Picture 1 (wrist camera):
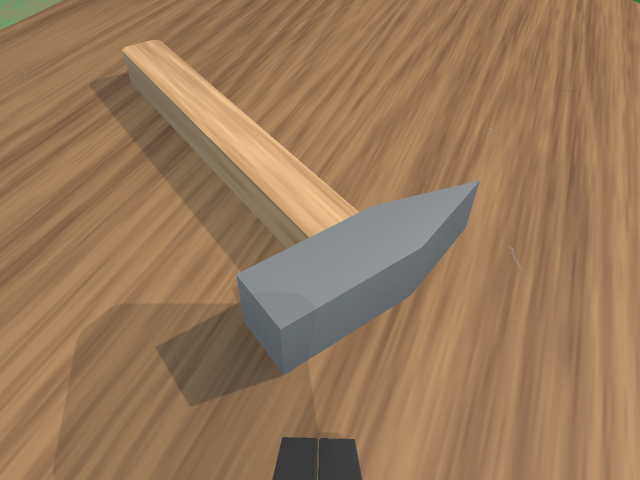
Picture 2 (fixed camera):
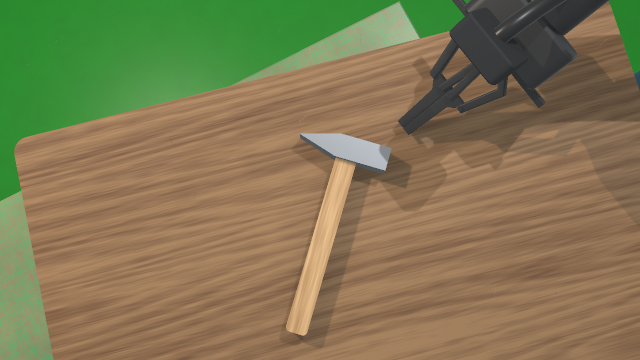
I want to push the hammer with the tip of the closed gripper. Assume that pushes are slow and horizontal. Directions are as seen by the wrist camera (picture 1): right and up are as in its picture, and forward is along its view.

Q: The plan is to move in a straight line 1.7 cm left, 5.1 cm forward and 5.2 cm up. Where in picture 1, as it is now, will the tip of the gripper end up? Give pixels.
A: (267, 238)

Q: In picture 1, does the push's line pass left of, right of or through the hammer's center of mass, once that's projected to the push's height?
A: Left of it

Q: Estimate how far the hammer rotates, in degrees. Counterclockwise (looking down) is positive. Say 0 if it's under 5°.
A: -45

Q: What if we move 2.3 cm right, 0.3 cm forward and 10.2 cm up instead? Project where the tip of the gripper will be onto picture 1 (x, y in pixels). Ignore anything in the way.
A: (413, 32)
